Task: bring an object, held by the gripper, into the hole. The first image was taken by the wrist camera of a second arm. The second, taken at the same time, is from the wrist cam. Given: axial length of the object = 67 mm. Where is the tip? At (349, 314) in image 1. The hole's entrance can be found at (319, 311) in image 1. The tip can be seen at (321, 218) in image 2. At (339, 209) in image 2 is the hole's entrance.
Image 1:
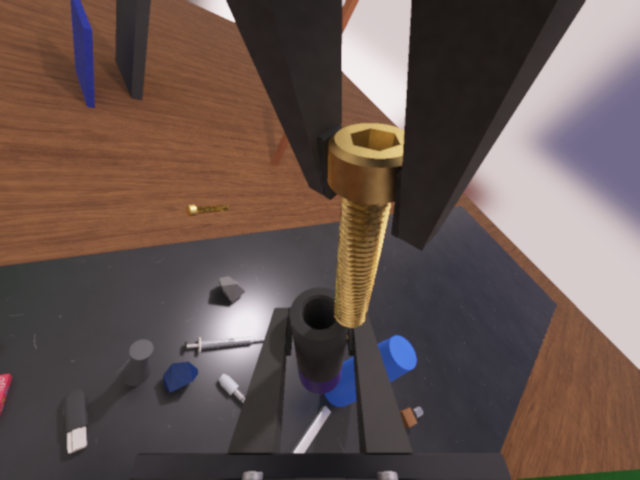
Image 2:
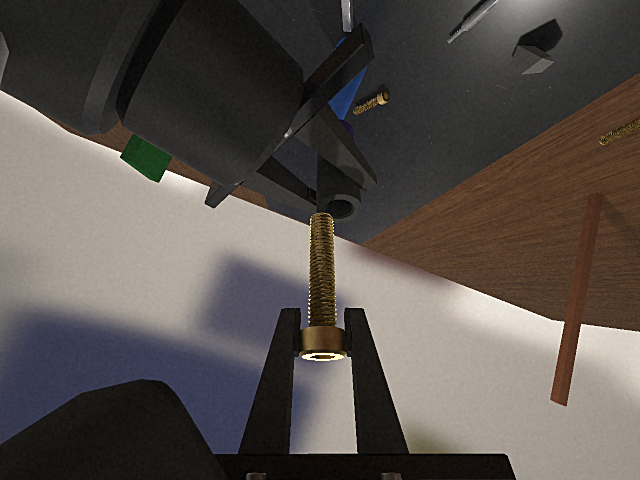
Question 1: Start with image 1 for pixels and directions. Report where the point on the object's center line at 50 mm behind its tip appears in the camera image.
(365, 206)
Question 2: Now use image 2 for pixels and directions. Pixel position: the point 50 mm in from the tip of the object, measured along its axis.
(322, 313)
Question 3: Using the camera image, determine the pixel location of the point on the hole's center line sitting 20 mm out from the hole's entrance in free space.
(340, 243)
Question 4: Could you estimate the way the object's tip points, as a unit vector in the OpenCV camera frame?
[0.00, -0.84, 0.54]
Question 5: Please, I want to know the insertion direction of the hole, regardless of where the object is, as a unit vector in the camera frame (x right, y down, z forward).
[0.00, -0.84, 0.54]
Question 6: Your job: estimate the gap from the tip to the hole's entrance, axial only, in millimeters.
0.2 mm
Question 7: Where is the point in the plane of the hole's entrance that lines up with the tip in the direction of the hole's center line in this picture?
(321, 218)
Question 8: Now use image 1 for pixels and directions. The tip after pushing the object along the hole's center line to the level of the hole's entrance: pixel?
(349, 314)
